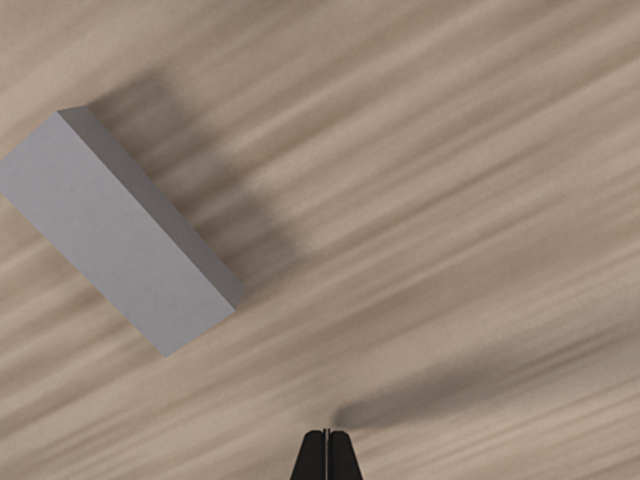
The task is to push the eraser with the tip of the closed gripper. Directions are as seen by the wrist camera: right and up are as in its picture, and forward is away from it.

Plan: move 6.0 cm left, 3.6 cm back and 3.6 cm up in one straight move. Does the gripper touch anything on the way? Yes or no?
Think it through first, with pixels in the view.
Path of the gripper's tip: (326, 438) to (19, 332)
Height above the table: 0.4 cm to 2.6 cm
Nothing is in the way.
Answer: No
